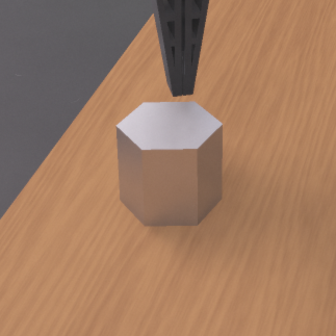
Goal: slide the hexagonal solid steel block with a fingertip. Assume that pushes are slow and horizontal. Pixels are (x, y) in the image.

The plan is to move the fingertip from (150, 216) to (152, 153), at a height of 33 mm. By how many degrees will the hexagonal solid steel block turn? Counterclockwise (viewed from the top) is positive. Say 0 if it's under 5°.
-8

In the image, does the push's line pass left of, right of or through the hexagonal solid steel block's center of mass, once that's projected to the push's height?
Left of it

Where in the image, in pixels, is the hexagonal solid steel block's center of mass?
(170, 162)

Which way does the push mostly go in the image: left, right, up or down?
up
